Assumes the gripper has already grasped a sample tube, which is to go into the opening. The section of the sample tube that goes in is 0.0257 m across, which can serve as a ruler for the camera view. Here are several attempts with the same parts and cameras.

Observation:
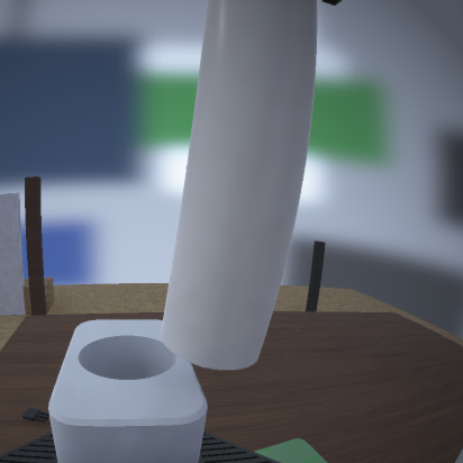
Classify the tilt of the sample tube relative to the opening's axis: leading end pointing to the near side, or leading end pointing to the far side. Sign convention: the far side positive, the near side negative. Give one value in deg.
3
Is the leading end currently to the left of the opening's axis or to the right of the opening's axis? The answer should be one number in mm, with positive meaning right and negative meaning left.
22.5
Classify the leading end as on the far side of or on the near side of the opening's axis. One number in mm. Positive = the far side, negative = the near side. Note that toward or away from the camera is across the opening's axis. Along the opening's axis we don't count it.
-11.0

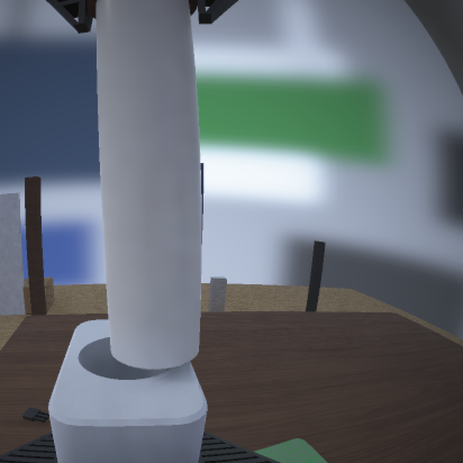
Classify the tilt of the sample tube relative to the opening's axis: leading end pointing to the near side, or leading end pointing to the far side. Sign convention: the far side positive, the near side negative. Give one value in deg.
0
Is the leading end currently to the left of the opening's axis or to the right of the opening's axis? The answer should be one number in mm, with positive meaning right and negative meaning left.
8.1
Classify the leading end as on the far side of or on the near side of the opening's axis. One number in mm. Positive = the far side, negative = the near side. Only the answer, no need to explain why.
-1.5

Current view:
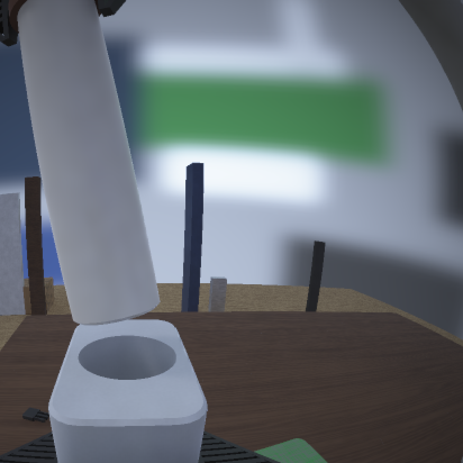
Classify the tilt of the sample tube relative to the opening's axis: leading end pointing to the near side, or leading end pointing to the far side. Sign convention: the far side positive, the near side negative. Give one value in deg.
-6
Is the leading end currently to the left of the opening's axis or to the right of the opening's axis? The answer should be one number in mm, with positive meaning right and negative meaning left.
-3.0
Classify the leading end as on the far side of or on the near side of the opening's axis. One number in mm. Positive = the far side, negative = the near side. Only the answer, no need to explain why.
1.9

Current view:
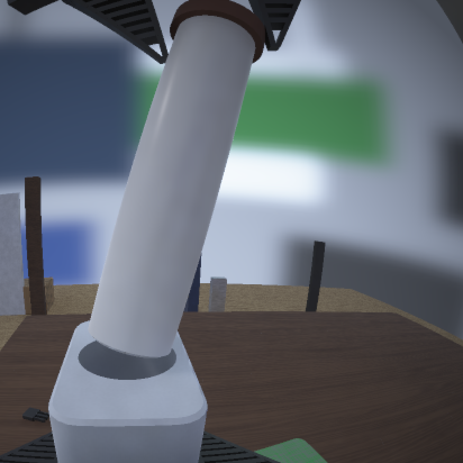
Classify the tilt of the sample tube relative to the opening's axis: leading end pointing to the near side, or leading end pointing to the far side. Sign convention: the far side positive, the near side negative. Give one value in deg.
-6
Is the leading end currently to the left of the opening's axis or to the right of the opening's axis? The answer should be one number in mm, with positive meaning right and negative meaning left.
0.5
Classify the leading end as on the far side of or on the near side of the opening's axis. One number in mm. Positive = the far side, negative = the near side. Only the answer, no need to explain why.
2.0

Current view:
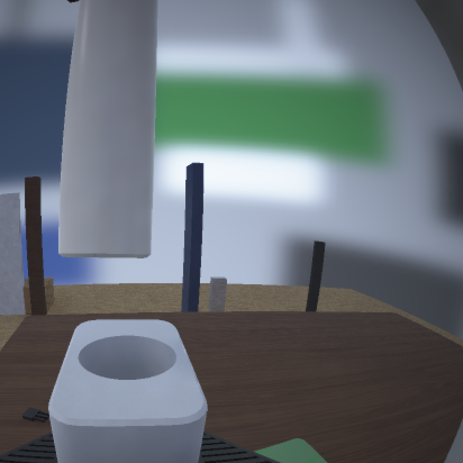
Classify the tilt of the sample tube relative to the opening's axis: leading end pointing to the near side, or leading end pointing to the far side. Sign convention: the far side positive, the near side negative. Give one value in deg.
-8
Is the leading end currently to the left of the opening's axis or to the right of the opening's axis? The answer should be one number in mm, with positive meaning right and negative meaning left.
-6.3
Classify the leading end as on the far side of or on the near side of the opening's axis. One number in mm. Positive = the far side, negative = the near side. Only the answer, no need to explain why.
2.7

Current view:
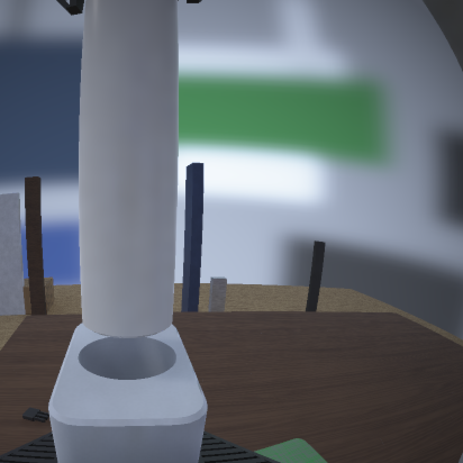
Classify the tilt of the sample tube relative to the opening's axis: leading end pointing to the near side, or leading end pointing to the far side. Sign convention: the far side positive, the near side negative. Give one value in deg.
0
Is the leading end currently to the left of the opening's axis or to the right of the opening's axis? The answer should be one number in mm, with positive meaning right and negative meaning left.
0.0
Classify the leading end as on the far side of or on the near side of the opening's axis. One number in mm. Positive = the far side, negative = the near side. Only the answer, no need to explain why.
0.0

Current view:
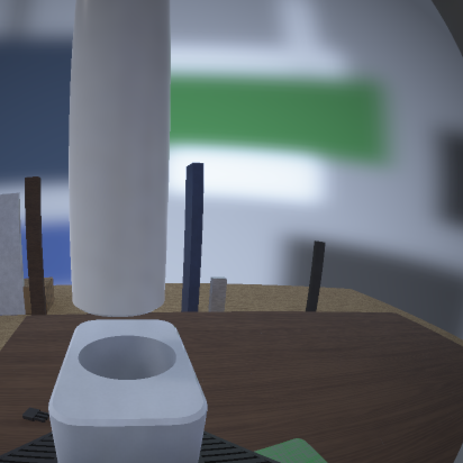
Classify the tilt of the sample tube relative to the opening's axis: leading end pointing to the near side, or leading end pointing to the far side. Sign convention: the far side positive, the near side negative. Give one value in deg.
2
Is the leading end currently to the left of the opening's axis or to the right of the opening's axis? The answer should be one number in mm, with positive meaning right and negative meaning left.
-2.5
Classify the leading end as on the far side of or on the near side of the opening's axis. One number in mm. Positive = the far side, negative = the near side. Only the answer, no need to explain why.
0.4

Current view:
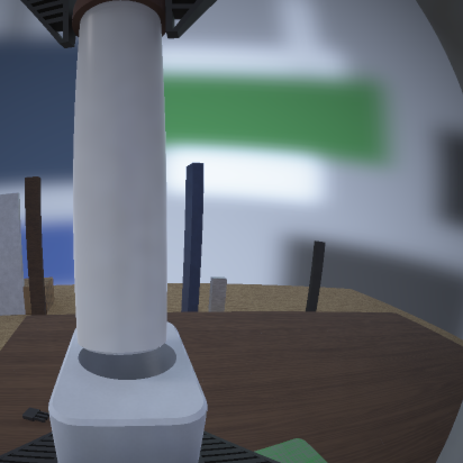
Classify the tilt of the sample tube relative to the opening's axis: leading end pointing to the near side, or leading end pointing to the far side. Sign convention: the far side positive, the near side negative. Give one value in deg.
-8
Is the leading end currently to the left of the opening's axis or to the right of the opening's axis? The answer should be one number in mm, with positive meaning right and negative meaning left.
-1.5
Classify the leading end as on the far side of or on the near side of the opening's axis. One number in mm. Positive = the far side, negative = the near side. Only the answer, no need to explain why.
-1.5
